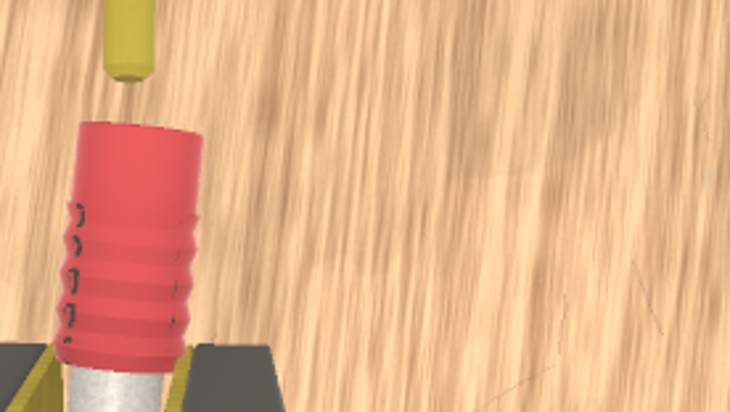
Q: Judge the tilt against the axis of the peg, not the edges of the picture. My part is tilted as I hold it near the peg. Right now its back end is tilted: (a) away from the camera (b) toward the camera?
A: a
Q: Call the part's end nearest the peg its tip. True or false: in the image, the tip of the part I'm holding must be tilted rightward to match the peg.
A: False
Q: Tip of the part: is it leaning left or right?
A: Right.
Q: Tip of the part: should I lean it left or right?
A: Left.
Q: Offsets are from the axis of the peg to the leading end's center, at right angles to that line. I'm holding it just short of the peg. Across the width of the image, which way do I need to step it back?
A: To the left.
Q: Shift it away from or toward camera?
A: Toward
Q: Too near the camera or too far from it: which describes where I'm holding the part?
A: Too far from it.
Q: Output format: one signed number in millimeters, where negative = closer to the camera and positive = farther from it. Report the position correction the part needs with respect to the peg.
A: -3.8
